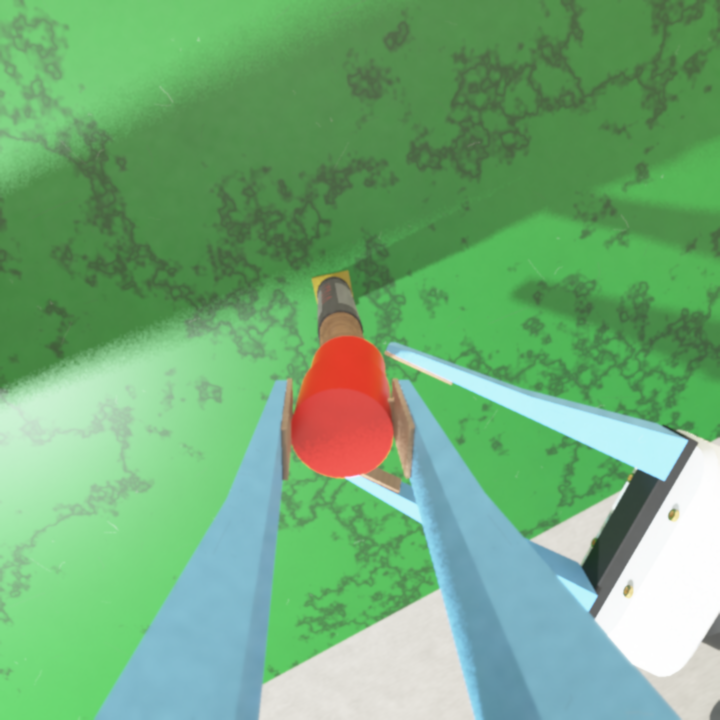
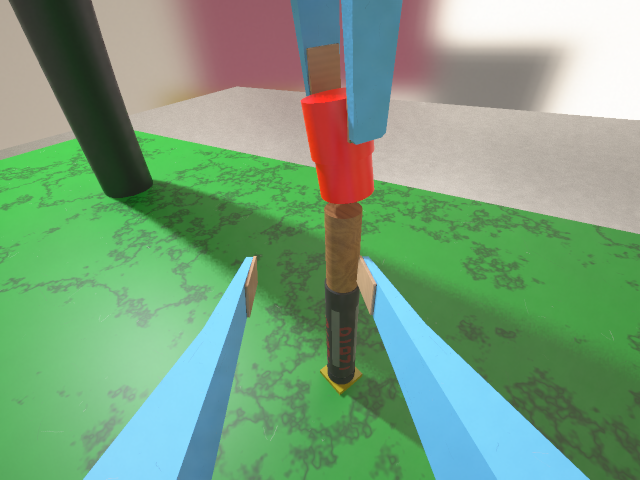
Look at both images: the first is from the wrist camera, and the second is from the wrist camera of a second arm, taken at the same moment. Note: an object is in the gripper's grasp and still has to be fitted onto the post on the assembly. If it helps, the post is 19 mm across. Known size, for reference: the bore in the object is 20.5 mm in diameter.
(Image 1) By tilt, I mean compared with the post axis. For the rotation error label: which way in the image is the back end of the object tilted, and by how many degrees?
Left, 6.8°
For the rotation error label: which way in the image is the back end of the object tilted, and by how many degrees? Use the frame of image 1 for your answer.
Left, 6.8°
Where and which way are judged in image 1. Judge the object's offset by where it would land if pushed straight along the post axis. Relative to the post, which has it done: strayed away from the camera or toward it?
toward
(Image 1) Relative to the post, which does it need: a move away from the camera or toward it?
away
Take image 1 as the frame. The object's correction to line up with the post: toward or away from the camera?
Away
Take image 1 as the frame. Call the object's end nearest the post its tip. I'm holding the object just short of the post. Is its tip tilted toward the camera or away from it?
Toward the camera.
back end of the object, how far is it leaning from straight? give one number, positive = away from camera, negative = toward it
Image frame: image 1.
+4.3°
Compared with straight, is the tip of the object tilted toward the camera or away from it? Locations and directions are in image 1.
The tip is tilted 4.3° toward the camera.
